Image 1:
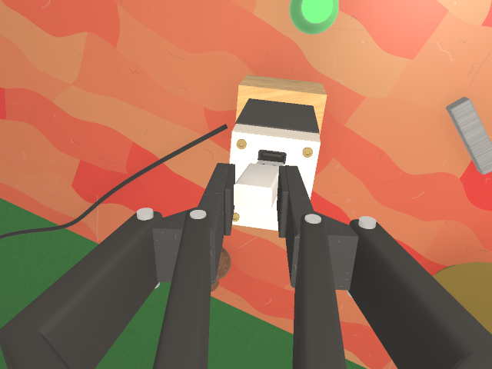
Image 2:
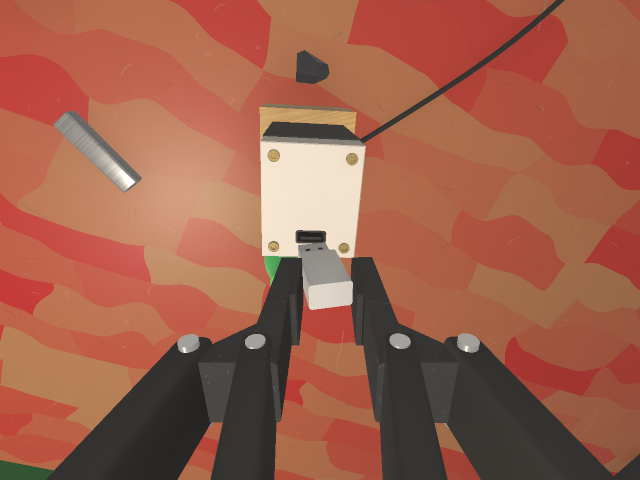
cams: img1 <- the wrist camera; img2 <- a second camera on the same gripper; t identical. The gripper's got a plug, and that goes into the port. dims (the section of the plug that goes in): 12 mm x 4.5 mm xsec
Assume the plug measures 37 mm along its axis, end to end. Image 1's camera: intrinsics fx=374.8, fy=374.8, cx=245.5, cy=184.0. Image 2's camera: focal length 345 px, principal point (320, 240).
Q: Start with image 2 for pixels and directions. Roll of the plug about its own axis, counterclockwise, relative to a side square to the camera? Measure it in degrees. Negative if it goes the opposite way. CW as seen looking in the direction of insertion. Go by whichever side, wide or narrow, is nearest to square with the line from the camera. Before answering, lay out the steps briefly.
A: Across its tip, its midline runs from (298, 249) to (325, 246)
Square to the camera, that would run from (299, 253) to (324, 243)
So it's rolled about 18° clockwise
Final answer: -18
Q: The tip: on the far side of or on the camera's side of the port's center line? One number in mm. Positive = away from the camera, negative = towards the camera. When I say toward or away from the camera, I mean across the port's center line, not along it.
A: 0.0
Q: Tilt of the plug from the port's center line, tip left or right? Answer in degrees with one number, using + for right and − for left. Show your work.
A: Tip at (311, 248)
30 mm back along its center line: (326, 284)
If it were straight, that would be at (315, 284)
The difference has a component of 11.4 px right
At about 2.83 px/mm, that's 11.4 / 2.83 = 4.0 mm
Its tail end leans asin(4.0 / 30) = 8° that way, so its tip points left
Final answer: -8
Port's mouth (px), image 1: (272, 157)
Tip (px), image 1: (270, 165)
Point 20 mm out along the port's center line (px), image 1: (269, 171)
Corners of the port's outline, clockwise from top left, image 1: (260, 151), (284, 154), (283, 163), (259, 160)
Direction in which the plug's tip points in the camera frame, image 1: [0.25, -0.37, 0.89]
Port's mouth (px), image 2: (310, 237)
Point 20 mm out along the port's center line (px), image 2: (312, 256)
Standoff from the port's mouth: 12.1 mm
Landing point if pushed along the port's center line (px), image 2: (310, 237)
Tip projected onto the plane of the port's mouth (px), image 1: (271, 157)
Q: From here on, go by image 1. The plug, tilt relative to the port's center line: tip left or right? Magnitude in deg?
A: Right, 8 degrees
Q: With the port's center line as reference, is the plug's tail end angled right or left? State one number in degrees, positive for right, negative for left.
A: -8
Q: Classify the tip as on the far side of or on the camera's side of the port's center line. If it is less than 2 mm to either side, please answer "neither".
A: neither
